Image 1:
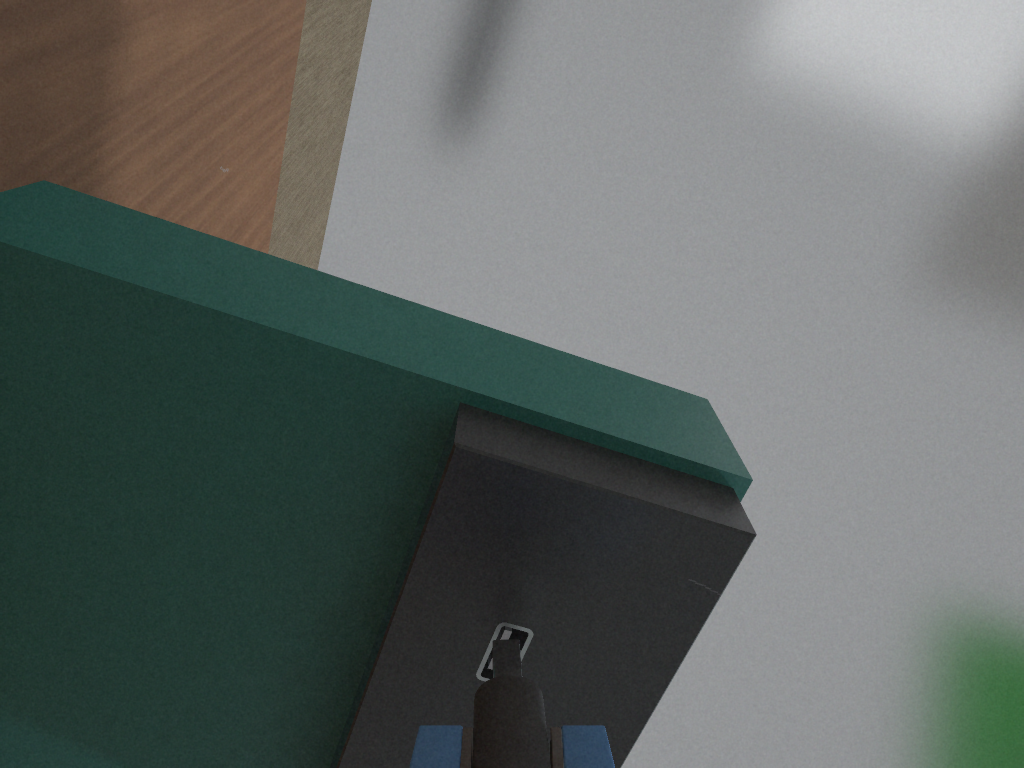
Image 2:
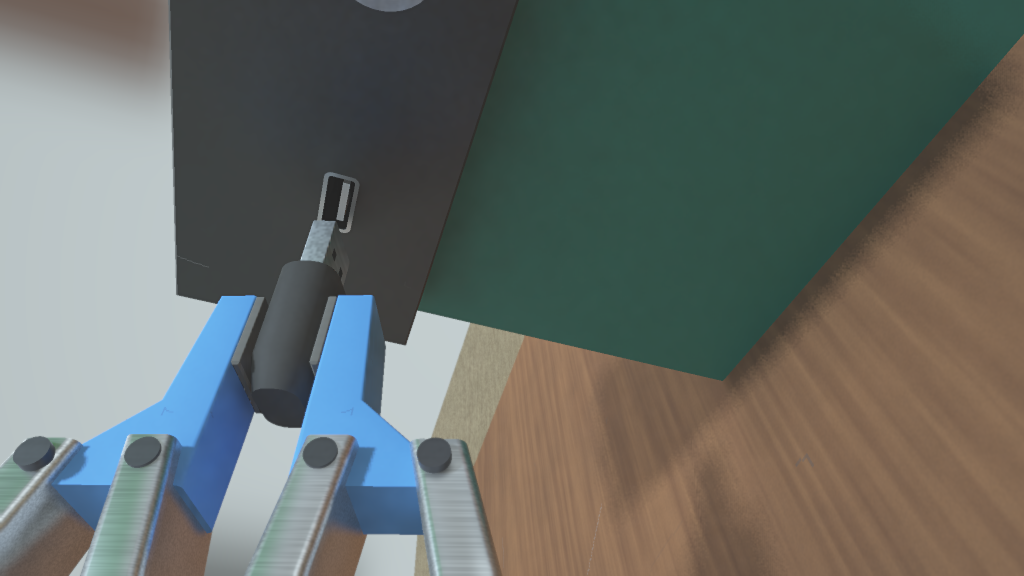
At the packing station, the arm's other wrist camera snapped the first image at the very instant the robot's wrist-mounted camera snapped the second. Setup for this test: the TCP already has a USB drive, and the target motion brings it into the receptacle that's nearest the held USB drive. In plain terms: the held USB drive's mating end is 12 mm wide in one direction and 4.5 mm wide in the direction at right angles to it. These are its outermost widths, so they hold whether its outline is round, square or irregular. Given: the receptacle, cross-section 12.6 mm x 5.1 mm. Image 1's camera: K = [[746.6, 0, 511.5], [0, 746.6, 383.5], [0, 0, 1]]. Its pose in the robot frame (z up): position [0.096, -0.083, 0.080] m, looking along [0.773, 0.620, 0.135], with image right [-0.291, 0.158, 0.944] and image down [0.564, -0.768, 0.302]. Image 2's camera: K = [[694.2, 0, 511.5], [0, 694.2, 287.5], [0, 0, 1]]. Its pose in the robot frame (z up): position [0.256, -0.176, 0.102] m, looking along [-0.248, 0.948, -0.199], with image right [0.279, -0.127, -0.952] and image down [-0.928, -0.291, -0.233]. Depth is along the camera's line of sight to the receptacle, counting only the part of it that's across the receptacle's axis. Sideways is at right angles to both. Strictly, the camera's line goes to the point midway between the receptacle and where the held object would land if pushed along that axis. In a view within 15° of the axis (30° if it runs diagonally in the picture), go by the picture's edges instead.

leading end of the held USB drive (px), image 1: (506, 668)
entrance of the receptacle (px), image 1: (504, 654)
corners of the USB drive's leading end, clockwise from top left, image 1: (492, 639), (519, 638), (519, 698), (493, 698)
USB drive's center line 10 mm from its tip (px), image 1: (508, 711)
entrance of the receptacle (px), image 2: (337, 203)
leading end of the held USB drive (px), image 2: (332, 241)
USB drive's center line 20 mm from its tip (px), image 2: (307, 325)
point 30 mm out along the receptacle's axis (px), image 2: (301, 314)
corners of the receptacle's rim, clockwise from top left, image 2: (328, 175), (355, 182), (346, 230), (320, 224)
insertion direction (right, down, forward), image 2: [0.02, -0.70, 0.72]
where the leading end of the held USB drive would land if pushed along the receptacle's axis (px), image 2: (339, 218)
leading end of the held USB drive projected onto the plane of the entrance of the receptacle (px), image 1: (506, 638)
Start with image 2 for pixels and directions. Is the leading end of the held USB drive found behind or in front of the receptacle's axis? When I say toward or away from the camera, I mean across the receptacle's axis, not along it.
behind
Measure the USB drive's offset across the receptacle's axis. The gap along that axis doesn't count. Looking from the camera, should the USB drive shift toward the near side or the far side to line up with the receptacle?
Near side
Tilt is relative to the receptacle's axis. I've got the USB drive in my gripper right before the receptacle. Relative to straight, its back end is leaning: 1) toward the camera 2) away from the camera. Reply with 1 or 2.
2
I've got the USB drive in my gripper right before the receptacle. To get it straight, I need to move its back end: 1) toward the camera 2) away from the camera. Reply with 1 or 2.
1
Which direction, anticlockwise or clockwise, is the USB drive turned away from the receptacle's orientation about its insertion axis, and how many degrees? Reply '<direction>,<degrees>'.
anticlockwise,19
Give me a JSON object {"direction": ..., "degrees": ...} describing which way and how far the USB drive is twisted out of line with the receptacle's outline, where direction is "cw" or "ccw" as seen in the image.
{"direction": "ccw", "degrees": 19}
